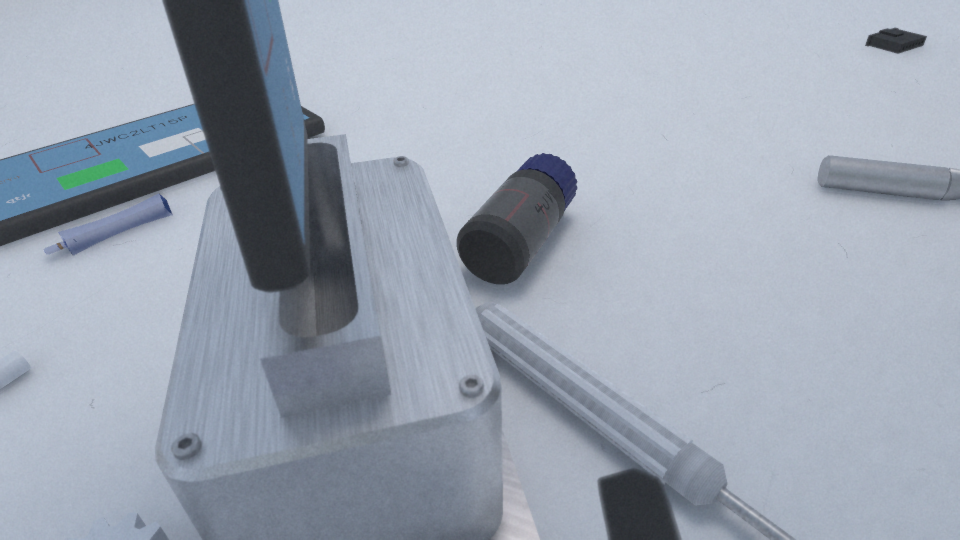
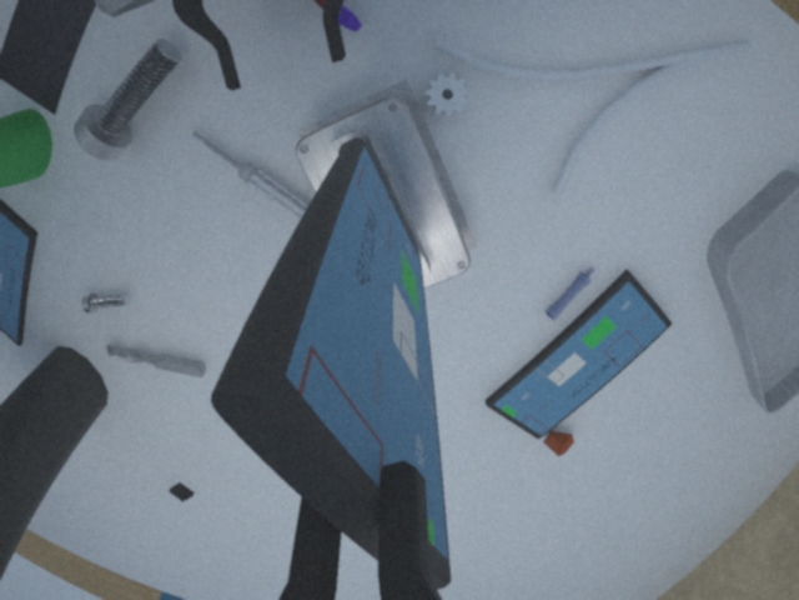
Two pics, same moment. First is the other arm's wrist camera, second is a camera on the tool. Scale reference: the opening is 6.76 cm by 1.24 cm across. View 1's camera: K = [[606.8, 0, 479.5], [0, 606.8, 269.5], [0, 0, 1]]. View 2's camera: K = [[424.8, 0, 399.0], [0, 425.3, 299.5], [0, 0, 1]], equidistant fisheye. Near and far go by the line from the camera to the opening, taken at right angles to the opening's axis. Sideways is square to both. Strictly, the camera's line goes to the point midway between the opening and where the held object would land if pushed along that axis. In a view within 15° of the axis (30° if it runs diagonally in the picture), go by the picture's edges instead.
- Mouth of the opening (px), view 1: x=313, y=218
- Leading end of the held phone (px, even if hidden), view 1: x=286, y=197
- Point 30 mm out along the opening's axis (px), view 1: x=277, y=63
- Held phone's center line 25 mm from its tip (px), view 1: x=251, y=56
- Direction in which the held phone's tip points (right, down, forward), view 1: [0.05, 0.83, 0.55]
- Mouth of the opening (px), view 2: x=380, y=211
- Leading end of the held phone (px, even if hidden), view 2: x=385, y=207
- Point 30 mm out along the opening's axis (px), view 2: x=375, y=234
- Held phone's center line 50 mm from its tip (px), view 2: x=380, y=261
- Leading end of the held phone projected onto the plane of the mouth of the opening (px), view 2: x=386, y=203
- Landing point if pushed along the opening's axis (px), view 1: x=294, y=228

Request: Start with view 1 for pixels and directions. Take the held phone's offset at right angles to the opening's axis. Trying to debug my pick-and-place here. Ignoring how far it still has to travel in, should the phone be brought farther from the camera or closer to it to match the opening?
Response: Farther

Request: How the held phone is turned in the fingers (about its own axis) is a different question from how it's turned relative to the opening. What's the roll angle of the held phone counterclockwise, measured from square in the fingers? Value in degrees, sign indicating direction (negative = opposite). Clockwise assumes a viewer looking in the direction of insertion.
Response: 0

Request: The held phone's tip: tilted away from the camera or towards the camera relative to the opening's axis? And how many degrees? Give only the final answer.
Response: Towards, 4°
